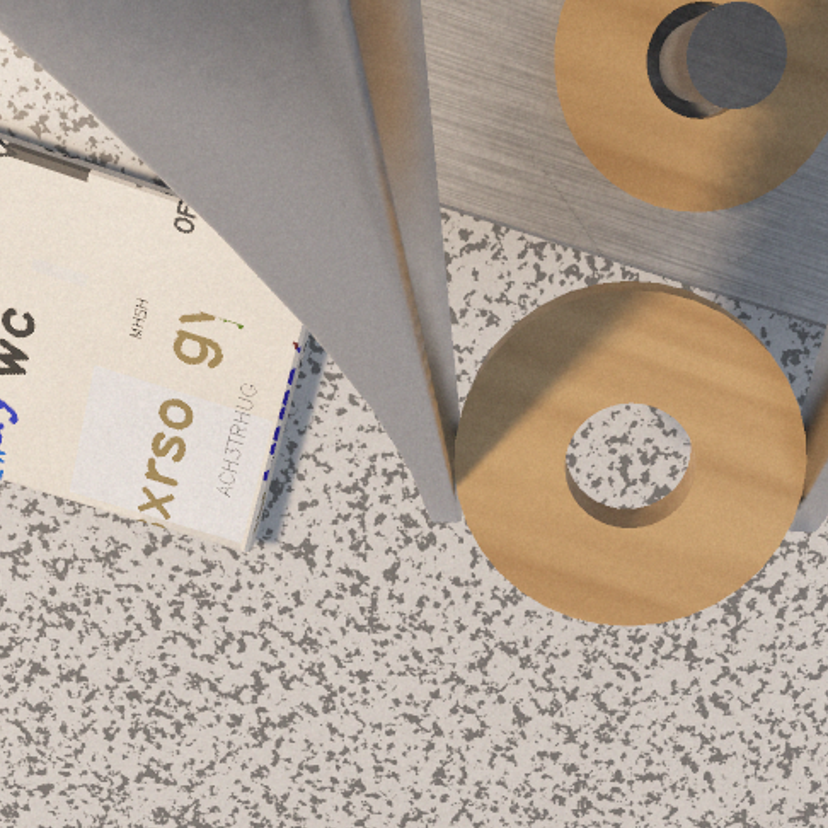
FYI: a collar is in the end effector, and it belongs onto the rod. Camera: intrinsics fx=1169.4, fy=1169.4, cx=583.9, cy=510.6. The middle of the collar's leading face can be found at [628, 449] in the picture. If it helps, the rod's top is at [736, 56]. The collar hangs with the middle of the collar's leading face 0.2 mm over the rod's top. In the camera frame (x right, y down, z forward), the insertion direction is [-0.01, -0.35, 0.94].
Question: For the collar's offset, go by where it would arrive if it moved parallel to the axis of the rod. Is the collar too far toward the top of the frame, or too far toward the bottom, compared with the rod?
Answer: Too far toward the bottom
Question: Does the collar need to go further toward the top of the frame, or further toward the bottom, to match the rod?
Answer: Further toward the top
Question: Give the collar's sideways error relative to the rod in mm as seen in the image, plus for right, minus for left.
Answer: -10.8 mm
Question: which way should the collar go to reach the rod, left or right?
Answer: right
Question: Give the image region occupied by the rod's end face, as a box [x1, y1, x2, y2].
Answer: [686, 1, 786, 108]
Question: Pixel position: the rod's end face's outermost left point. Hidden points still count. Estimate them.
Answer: [686, 56]
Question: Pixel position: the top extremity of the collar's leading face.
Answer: [630, 280]
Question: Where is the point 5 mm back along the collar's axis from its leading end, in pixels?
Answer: [629, 463]
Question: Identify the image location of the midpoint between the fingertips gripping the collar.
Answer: [623, 499]
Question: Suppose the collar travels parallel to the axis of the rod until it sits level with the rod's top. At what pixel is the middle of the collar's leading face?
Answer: [627, 449]
